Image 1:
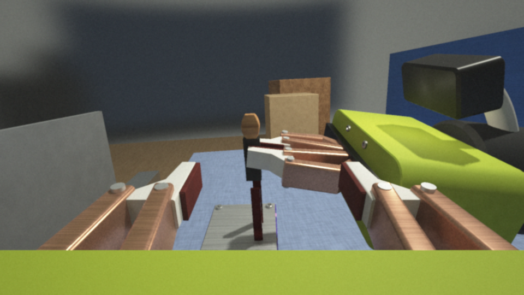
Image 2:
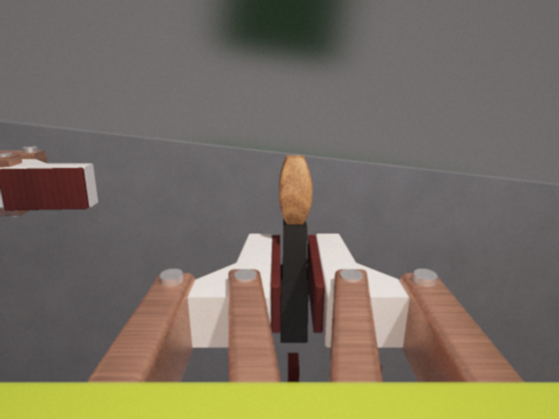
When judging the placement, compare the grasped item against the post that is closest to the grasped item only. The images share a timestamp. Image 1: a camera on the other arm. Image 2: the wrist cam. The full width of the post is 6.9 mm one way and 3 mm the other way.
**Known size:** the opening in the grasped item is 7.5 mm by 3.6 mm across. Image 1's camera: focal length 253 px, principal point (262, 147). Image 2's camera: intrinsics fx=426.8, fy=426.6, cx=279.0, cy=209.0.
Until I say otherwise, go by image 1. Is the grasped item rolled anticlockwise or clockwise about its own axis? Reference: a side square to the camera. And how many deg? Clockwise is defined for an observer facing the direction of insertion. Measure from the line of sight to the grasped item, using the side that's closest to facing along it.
Hard to tell from this view: probably between 24° clockwise and 7° anticlockwise. A closer look or another angle would help.
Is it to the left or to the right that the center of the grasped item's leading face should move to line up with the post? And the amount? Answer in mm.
0.2 mm right
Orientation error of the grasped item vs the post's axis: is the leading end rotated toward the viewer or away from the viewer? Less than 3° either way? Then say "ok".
ok
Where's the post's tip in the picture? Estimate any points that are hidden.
(255, 188)
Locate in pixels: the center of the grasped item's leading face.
(254, 178)
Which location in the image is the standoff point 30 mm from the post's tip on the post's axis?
(252, 151)
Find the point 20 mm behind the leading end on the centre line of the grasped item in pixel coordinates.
(252, 153)
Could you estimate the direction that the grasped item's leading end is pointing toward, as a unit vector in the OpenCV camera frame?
[0.05, 0.93, 0.36]
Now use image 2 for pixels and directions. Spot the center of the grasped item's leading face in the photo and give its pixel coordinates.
(293, 332)
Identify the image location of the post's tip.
(293, 359)
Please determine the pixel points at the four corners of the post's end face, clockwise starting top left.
(287, 352), (298, 352), (299, 367), (288, 367)
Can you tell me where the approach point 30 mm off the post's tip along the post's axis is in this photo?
(294, 257)
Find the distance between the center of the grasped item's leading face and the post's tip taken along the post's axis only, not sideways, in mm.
8.1
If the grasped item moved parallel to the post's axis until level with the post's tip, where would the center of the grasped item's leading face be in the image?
(293, 359)
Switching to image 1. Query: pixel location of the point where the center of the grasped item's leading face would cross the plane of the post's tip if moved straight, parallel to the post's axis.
(254, 188)
